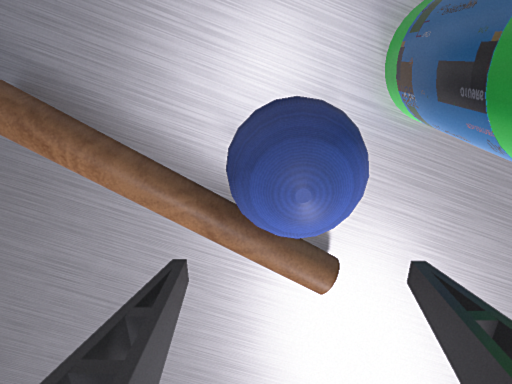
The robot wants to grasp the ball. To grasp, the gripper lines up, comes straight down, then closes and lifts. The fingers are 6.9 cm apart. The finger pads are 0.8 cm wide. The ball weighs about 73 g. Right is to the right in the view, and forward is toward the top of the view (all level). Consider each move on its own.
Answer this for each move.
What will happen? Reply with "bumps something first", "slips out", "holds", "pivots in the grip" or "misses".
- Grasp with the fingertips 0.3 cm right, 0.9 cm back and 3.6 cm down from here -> slips out
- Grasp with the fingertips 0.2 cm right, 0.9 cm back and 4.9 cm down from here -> slips out
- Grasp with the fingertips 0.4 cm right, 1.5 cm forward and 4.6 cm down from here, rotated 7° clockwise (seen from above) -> holds
